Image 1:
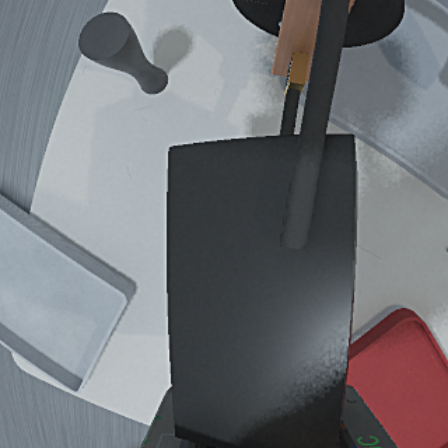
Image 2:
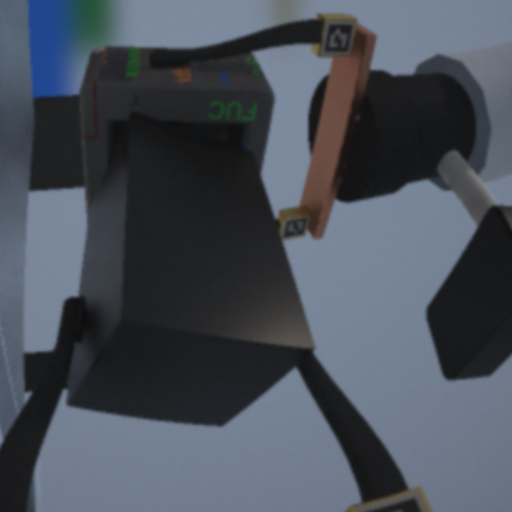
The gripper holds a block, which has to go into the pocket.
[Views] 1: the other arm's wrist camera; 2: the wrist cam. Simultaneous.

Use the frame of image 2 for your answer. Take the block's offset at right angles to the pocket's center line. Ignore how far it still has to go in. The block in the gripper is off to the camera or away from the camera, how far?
To the camera, 0.9 mm.
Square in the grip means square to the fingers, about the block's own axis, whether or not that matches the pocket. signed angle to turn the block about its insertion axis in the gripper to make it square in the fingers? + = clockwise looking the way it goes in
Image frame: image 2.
-20°
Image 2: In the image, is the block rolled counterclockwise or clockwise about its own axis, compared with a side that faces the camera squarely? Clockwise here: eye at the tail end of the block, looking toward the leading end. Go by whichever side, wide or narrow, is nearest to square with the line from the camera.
clockwise
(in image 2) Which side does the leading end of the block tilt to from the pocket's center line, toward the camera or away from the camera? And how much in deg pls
0°
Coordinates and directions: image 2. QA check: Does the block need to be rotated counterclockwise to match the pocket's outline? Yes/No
Yes
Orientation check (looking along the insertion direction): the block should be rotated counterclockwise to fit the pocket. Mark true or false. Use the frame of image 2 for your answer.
True
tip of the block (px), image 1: (271,417)
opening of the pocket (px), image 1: (270,426)
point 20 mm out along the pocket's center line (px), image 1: (272,373)
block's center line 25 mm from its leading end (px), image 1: (273,351)
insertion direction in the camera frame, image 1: [-0.02, 0.99, 0.16]
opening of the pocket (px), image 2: (175,179)
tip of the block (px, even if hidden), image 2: (168,181)
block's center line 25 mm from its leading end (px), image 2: (171,225)
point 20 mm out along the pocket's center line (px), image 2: (178,213)
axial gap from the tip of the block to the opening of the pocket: 1.9 mm
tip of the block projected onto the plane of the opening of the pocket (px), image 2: (168,178)
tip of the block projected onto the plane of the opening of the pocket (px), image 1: (270,422)
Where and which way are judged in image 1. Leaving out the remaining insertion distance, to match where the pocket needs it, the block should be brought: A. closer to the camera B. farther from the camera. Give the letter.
A
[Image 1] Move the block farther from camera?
No
